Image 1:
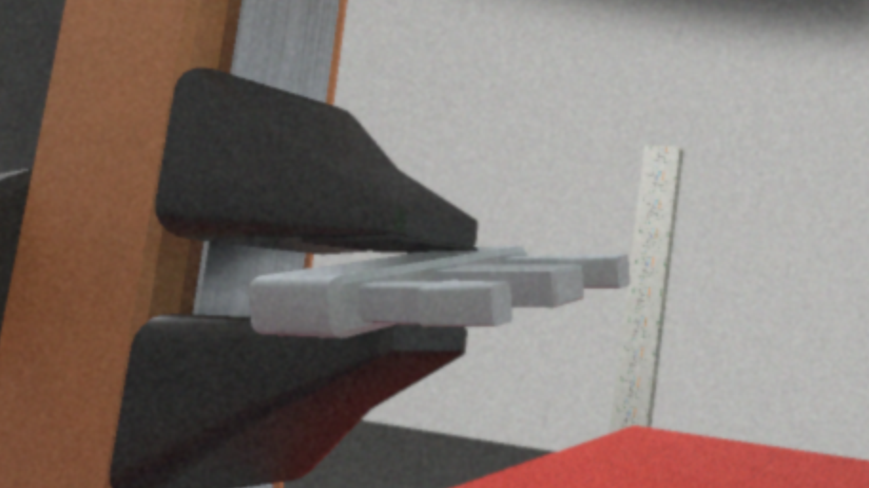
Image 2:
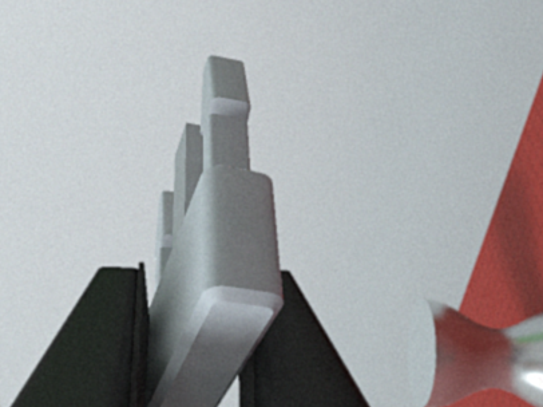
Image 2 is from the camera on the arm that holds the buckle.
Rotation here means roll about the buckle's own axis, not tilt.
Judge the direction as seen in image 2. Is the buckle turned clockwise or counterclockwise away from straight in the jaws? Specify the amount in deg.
Clockwise, 13.6°
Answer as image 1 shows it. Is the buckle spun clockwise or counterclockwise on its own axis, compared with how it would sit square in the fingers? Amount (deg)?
Counterclockwise, 13.6°
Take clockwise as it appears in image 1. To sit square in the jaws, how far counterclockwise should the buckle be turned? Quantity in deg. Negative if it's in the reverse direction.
-13.6
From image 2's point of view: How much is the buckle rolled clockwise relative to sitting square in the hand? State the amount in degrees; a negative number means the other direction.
13.6
